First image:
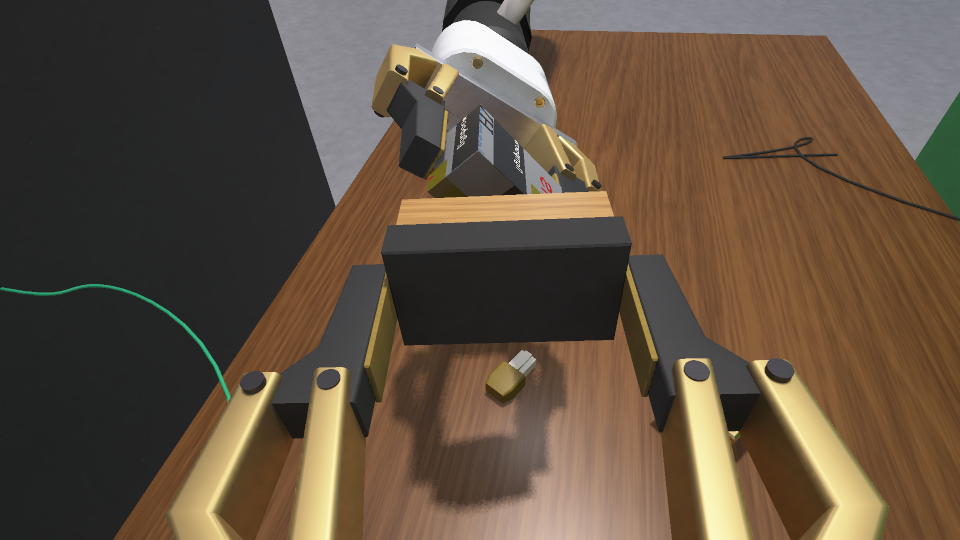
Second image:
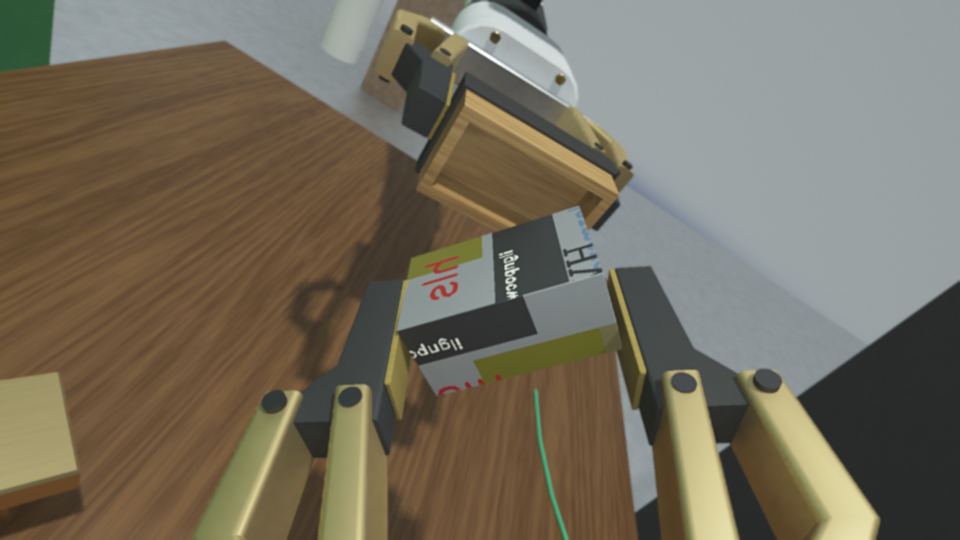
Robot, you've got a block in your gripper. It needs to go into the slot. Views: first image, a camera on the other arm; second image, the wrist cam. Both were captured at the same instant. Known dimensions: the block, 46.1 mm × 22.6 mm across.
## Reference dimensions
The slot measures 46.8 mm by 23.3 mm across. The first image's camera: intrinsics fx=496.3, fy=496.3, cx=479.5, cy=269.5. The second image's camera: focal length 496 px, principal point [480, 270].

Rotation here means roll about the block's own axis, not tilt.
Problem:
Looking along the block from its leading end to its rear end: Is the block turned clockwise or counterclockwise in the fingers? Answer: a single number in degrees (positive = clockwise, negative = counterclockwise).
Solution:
15
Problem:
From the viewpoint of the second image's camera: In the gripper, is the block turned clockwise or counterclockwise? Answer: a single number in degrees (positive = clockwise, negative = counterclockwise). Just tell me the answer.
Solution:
-15
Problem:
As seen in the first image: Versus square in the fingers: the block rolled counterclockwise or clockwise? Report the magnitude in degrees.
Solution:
15 degrees clockwise
